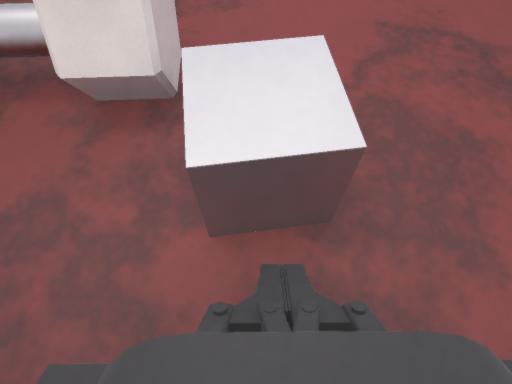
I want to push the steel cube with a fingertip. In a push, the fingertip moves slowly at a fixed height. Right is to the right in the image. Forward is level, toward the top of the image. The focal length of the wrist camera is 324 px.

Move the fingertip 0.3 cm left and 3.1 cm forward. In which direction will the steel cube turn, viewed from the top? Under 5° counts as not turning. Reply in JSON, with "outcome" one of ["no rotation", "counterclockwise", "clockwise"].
{"outcome": "no rotation"}
